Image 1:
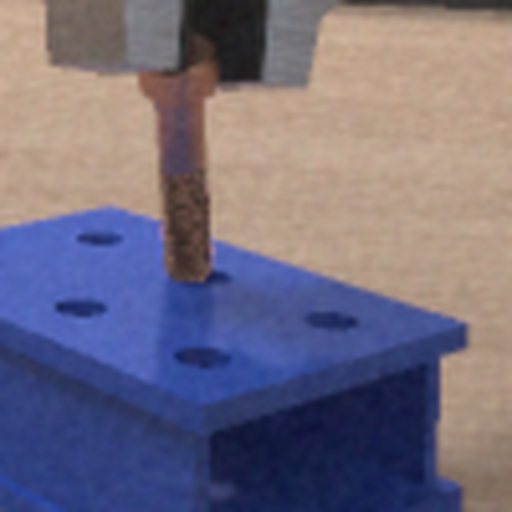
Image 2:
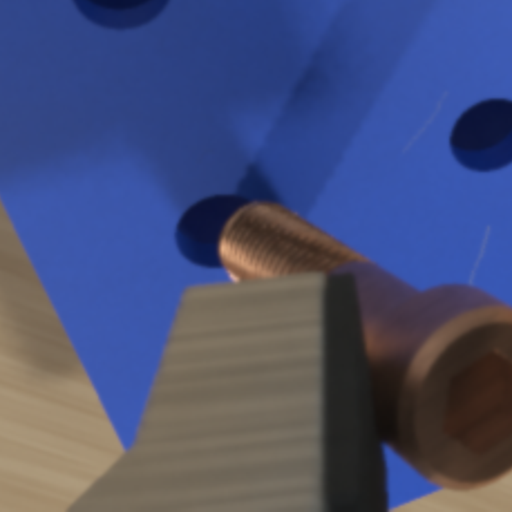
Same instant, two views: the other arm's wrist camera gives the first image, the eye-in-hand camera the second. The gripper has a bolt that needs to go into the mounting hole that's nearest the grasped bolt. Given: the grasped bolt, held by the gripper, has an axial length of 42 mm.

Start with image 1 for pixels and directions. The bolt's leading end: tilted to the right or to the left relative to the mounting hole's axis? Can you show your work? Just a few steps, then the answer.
Leading end at (188, 268)
30 mm back along its center line: (180, 115)
If it were straight, that would be at (193, 85)
The difference has a component of 12.2 px to the left
At about 6.27 px/mm, that's 12.2 / 6.27 = 1.9 mm
Its tail end leans asin(1.9 / 30) = 4° that way, so its leading end points to the right
=> right
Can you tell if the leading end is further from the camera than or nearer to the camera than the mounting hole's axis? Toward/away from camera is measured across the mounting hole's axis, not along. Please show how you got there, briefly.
Image 1: leading end at (188, 268), mounting hole at (207, 276)
Image 2: leading end at (258, 241), mounting hole at (220, 231)
Let g be the gap along the axis, d the offset away from image 1's camera, and s the offset to the right in image 1
s ≈ -3.2 mm
In image 1 it looks 1.2 mm out along the axis: 0.96 g + 0.29 d = 1.2
In image 2 it looks 3.2 mm across the axis (right is positive): -0.57 d - 0.82 s = 3.2
Solving: g = 1.6 mm, d = -1.0 mm
=> nearer
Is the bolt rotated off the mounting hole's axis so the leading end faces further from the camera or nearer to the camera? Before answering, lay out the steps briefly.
If it were straight, the bolt would be seen about 73° from end-on
It's seen about 51° from end-on
Its tail end leans 73 - 51 = 22° nearer to the camera, so its leading end points further from the camera
=> further
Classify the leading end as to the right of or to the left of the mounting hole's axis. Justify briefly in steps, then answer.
Leading end at (188, 268), mounting hole at (207, 276)
Gap along the axis ≈ 1.6 mm
Pushed straight in, it lands at (188, 278)
Its miss has a component of 19.3 px to the left
Scale that way ≈ 6.12 px/mm
Offset = 19.3 / 6.12 = 3.2 mm
=> left
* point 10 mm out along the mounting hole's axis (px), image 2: (232, 298)
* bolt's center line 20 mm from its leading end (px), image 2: (347, 304)
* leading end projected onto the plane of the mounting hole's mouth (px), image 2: (256, 231)
